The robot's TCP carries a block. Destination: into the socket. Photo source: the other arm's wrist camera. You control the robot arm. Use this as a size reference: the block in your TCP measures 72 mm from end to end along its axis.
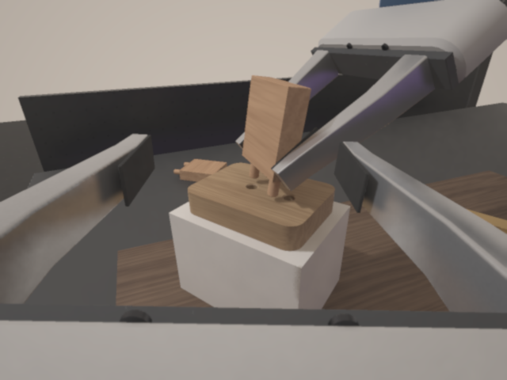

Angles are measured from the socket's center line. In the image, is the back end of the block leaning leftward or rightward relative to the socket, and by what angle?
Rightward, 8°

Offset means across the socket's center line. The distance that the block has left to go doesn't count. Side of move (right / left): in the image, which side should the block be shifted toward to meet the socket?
Right

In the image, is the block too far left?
Yes

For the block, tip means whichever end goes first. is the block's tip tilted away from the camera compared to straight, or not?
no

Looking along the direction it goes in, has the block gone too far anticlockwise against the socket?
No
